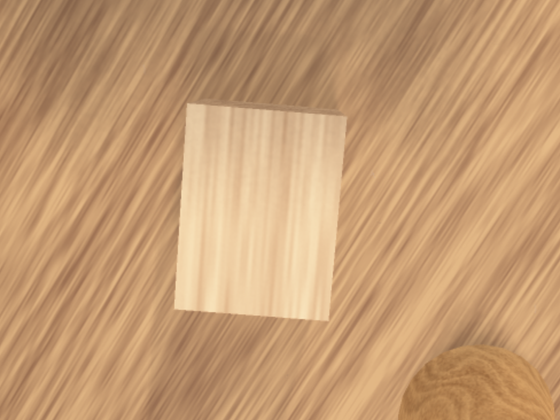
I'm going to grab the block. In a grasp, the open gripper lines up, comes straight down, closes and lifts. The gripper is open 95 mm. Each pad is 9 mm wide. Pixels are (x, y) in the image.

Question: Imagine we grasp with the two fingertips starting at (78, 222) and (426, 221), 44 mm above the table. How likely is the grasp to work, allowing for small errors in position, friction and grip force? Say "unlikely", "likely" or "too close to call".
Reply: too close to call
